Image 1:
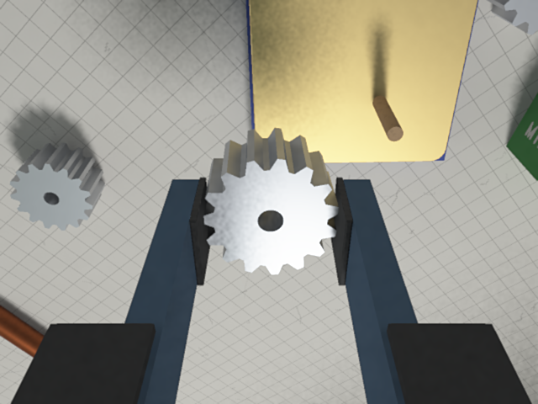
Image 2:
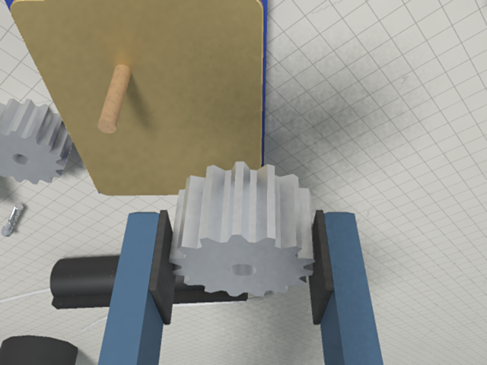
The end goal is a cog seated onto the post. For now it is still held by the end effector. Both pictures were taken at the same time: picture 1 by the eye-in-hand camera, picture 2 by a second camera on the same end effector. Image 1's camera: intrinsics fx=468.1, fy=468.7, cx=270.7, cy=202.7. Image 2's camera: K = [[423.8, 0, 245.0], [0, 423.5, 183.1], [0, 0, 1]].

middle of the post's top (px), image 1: x=395, y=134
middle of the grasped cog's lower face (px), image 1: x=268, y=184
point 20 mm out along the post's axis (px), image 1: x=410, y=165
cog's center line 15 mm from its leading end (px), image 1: x=270, y=213
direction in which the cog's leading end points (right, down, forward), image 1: [-0.03, -0.52, 0.85]
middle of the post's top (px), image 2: x=106, y=127
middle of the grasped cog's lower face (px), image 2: x=244, y=202
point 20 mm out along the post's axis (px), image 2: x=91, y=180
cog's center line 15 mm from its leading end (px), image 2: x=242, y=257
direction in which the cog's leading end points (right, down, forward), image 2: [0.03, -0.81, 0.58]
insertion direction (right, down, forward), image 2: [0.00, -0.79, 0.62]
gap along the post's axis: 2.82 cm
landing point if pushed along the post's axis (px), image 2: x=245, y=123
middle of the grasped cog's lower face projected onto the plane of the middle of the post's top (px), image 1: x=269, y=137

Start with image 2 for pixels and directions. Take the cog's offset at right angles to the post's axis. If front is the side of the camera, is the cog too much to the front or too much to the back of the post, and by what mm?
Too much to the front, 10.5 mm.

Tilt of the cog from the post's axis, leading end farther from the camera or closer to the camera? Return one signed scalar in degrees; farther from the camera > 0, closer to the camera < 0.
-3

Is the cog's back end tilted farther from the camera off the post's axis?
yes

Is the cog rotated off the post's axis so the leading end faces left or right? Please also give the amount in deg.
right, 1°

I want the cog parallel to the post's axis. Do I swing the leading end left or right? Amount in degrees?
left, 1°

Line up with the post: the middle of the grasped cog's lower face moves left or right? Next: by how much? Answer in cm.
left, 3.93 cm
